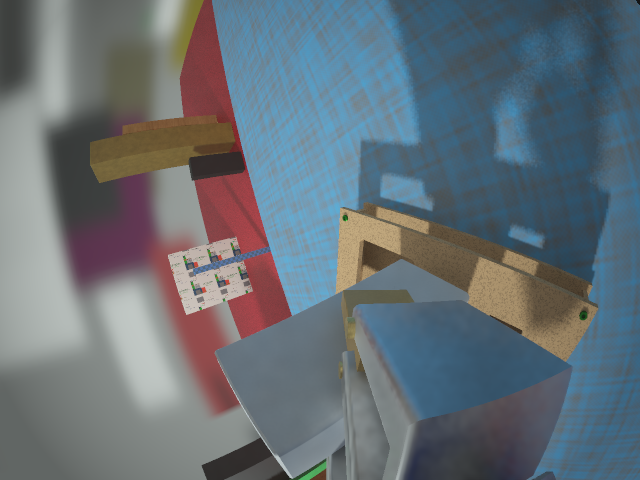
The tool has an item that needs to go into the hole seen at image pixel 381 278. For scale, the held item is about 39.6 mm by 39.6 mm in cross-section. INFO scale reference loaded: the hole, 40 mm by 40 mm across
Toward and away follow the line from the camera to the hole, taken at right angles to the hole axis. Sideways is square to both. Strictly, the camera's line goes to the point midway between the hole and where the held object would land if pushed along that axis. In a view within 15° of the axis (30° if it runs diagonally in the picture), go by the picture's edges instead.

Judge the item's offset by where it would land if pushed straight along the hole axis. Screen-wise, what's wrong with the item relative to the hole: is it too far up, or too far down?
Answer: It's too far down on the screen.
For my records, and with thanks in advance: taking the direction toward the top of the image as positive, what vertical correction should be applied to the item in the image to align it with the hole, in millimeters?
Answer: +26.7 mm
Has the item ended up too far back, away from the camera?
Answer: No
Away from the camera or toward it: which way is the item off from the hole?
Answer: toward
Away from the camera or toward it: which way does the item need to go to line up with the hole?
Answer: away
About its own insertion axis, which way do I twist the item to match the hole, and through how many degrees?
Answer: Counterclockwise, through 2 degrees.
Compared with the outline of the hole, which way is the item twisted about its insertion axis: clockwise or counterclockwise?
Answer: It's twisted clockwise.
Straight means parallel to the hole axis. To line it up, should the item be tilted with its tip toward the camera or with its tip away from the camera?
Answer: Tilt it 4° with its tip away from the camera.
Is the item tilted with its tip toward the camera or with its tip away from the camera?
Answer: It's tilted 4° with its tip toward the camera.
